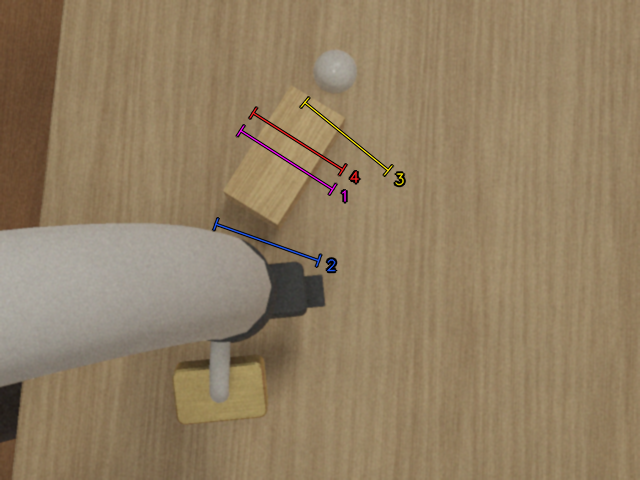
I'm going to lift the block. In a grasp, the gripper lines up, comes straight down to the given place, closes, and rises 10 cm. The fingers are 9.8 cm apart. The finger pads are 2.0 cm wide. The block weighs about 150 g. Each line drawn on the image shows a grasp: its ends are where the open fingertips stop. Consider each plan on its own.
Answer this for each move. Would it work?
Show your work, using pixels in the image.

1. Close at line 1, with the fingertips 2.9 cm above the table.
Open fingertips: (240, 130) and (332, 189)
Way in: clear.
The fingers overlap it by 1.0 cm from their tips.
Width at the pads: 5.6 cm
Once gripped, the pads press on it head-on.
Weight: about 150 g
Center of mass: (285, 159), 0.2 cm horizontally from the middle of where it's gripped
The pads can hold that.
Answer: Yes.

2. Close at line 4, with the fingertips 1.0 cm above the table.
Open fingertips: (253, 112) and (342, 169)
Way in: clear.
The fingers overlap it by 3.0 cm from their tips.
Width at the pads: 5.6 cm
Once gripped, the pads press on it head-on.
Weight: about 150 g
Center of mass: (285, 159), 2.2 cm horizontally from the middle of where it's gripped
The pads can hold that.
Answer: Yes.
